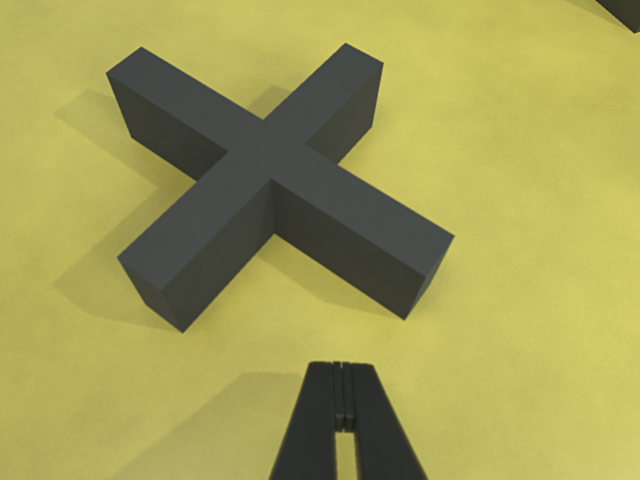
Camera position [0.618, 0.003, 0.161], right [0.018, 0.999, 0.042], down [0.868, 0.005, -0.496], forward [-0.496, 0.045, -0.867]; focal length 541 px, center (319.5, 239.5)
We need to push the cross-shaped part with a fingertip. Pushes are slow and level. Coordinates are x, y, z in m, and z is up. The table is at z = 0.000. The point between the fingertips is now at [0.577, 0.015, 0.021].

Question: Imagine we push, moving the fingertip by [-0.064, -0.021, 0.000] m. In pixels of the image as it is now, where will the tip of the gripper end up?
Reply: [266, 173]

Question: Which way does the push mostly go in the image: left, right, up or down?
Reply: up

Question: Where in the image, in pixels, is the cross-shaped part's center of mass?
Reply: [268, 179]

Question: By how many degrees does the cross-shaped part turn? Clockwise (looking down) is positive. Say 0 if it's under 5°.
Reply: 0

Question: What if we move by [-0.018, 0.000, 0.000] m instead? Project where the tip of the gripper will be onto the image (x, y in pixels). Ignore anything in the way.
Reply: [338, 305]

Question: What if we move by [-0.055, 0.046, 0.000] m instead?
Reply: [478, 198]

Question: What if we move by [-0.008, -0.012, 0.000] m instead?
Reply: [295, 338]

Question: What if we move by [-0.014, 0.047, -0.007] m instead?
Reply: [496, 328]

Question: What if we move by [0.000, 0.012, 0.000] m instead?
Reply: [387, 368]
